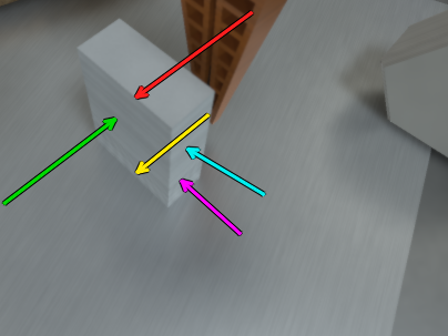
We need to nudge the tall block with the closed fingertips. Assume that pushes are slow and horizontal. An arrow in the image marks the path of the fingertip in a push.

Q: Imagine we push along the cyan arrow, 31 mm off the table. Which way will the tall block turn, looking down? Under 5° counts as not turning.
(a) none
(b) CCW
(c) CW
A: a

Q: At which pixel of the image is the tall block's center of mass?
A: [145, 120]
